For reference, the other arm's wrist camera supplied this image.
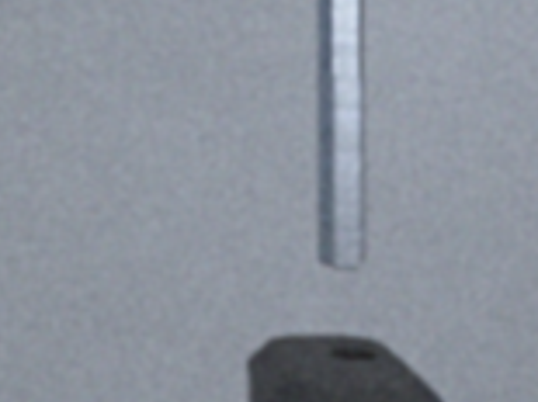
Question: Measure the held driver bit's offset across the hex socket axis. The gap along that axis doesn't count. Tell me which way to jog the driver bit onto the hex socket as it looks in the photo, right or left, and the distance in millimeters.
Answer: Right, 1.0 millimeters
